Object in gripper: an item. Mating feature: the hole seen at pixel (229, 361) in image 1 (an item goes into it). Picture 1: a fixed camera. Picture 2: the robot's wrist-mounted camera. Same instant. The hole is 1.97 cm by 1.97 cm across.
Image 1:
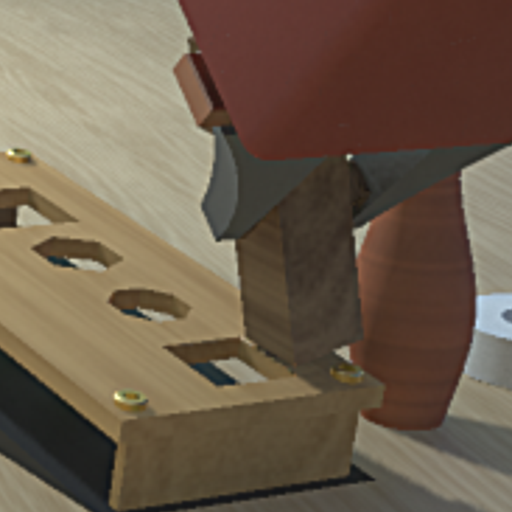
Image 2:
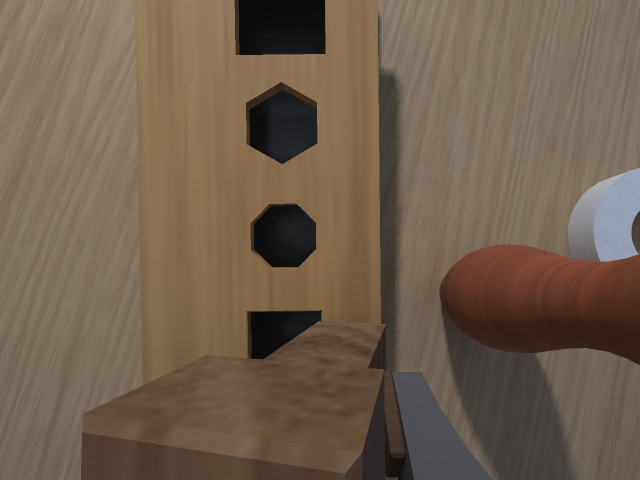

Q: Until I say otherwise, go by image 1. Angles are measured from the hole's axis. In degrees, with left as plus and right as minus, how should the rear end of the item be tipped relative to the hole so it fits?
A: -14°
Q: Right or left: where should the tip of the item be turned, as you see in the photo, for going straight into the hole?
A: left
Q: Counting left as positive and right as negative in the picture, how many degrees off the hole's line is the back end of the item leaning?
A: 14°
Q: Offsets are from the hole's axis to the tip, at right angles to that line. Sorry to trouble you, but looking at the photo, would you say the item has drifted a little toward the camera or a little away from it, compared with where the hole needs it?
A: away
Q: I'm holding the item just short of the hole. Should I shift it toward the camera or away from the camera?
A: I should shift it toward the camera.
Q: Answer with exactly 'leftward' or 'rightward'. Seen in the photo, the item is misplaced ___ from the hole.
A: rightward
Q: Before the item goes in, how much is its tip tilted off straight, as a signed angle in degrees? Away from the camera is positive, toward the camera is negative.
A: +7°
